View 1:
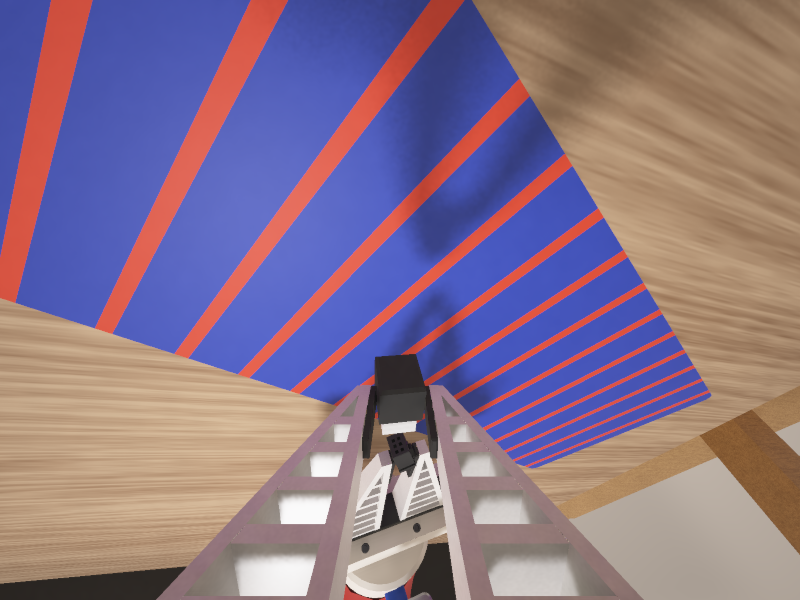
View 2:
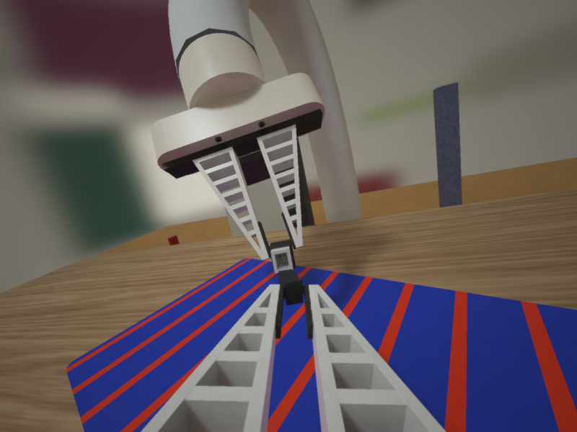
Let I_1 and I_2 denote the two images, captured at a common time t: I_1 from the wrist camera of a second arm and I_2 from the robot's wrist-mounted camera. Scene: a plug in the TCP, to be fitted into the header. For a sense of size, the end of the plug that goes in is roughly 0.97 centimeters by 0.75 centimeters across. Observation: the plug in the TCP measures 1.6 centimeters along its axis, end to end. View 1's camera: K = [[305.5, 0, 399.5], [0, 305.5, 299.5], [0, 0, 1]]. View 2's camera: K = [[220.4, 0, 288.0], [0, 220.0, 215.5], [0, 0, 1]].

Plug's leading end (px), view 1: [397, 444]
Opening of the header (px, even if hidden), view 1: [396, 415]
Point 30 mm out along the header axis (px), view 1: [392, 459]
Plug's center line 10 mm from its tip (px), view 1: [401, 452]
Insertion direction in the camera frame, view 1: [0.05, -0.83, -0.55]
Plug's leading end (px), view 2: [285, 278]
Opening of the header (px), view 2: [281, 261]
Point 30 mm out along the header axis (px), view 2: [279, 278]
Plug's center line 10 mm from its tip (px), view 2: [291, 287]
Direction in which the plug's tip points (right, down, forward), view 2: [-0.29, -0.15, 0.95]
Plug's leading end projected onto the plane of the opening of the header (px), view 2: [286, 265]
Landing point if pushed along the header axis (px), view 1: [400, 408]
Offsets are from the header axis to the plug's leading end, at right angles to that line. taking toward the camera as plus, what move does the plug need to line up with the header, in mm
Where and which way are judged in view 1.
+3 mm
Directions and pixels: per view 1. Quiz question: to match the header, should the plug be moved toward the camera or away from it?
Toward it
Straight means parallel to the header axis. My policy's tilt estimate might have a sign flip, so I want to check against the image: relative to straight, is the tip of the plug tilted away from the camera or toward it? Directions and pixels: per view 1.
The tip is tilted toward the camera.
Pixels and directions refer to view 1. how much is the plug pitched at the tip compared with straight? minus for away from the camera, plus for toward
+11°
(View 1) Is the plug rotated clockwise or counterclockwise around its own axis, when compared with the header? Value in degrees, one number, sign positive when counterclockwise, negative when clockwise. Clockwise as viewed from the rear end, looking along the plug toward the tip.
-9
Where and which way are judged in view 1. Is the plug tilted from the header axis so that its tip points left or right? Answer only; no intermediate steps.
Left
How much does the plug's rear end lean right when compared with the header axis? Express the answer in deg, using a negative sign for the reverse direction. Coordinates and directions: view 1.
14
